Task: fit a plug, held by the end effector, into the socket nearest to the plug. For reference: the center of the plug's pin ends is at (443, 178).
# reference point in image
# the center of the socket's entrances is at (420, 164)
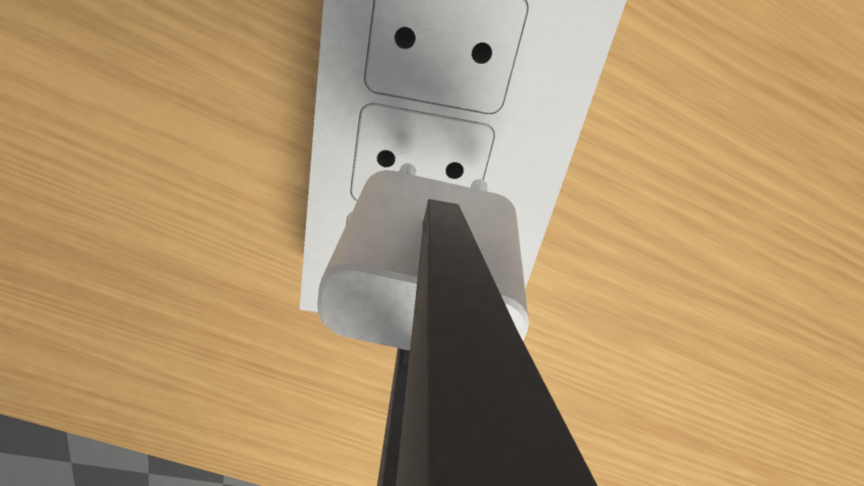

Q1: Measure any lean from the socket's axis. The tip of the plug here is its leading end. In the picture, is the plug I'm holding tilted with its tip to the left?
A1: No
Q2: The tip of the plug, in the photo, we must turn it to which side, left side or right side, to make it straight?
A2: left
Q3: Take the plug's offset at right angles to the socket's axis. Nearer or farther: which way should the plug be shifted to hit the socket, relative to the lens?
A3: Nearer
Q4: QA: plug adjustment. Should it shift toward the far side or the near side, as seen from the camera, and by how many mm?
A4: Near side, 1 mm
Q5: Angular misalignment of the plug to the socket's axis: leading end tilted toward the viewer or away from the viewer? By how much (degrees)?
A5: Away, 1 deg
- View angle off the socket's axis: 23 deg
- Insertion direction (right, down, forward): [-0.01, -0.52, 0.85]
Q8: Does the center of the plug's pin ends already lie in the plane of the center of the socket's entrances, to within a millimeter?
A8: No
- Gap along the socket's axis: 7 mm
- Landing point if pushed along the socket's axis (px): (442, 166)
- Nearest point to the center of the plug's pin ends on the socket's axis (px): (420, 175)
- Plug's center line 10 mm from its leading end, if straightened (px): (445, 194)
